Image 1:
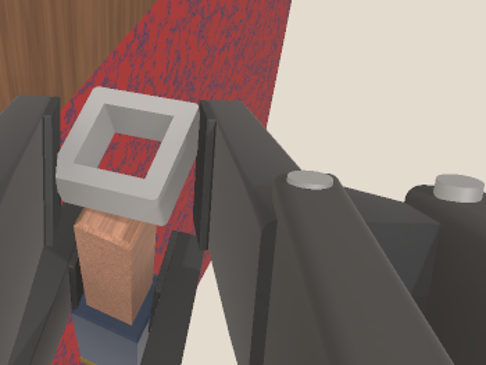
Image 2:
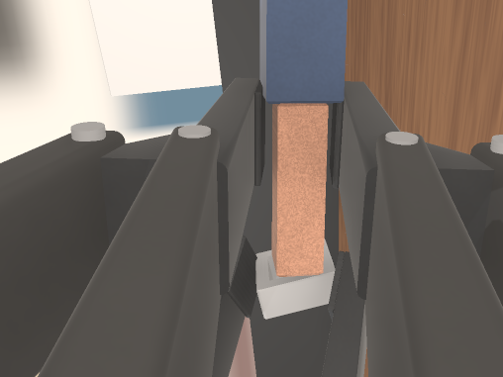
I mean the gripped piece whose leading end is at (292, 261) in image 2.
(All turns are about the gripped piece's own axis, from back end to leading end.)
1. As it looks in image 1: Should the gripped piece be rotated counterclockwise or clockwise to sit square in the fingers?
counterclockwise

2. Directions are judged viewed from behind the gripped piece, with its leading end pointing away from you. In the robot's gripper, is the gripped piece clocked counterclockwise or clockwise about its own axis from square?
clockwise
